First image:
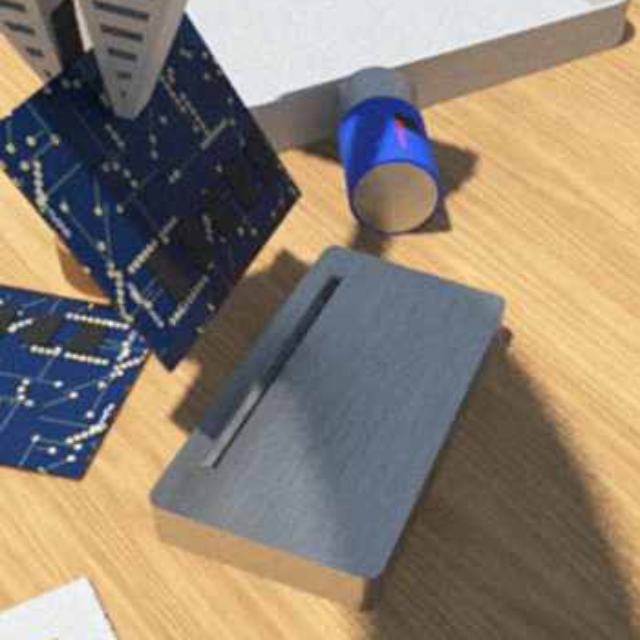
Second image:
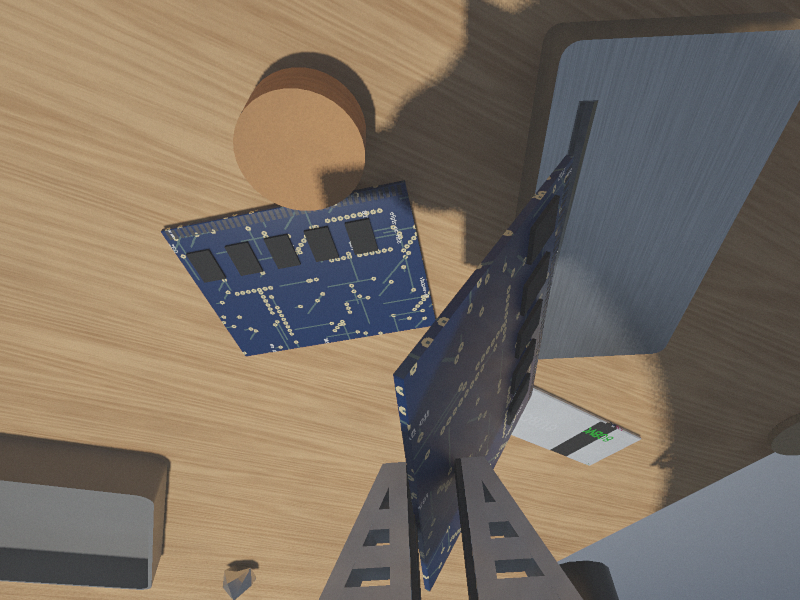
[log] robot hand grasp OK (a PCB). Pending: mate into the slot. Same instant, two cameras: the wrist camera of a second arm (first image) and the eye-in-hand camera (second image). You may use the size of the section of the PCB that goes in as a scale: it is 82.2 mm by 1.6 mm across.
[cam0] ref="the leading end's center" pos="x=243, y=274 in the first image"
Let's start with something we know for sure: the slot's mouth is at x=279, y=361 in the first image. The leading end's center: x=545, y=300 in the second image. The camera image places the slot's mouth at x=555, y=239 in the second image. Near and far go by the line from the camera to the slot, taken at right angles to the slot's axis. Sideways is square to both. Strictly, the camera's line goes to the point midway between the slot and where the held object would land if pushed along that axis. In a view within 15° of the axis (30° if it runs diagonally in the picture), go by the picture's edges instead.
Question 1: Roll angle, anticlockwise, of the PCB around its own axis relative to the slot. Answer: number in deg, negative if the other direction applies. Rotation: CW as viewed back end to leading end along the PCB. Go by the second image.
3

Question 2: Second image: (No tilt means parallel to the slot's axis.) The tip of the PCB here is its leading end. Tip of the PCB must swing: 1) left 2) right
1

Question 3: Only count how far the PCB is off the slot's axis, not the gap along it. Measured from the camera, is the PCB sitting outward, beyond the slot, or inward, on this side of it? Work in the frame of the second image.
Inward

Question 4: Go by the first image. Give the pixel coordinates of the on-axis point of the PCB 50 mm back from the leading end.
x=127, y=113

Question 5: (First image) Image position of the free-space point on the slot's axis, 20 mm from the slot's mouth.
x=277, y=310

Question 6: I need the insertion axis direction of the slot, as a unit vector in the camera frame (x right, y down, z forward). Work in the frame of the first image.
[-0.14, 0.68, 0.72]

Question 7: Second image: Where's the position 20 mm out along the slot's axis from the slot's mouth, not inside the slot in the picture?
x=575, y=282

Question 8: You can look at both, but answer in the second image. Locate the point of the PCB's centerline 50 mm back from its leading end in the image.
x=458, y=447

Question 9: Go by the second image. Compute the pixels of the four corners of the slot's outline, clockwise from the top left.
x=581, y=104, x=594, y=103, x=538, y=330, x=529, y=331

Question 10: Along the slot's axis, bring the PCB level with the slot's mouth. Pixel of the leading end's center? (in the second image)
x=522, y=238

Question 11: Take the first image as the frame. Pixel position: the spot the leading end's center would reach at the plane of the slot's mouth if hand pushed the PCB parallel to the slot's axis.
x=247, y=347
